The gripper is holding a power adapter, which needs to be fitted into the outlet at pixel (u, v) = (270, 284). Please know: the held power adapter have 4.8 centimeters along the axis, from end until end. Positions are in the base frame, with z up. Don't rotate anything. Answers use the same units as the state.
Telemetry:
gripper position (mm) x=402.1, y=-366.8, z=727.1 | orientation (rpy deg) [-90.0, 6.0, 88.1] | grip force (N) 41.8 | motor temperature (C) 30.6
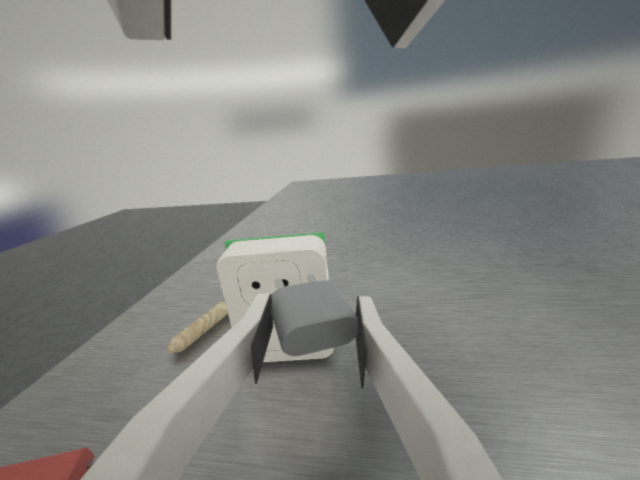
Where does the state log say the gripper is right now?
x=402.1, y=-366.8, z=727.1

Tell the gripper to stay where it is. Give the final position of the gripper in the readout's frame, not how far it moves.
x=402.1, y=-366.8, z=727.1

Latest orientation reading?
[-90.0, 6.0, 88.1]
